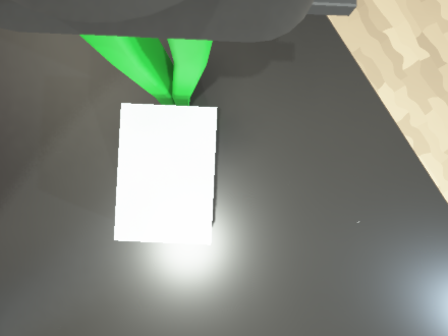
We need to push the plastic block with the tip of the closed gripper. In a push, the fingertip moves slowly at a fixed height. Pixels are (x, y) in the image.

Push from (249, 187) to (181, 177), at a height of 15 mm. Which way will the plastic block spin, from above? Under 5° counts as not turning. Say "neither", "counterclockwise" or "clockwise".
neither
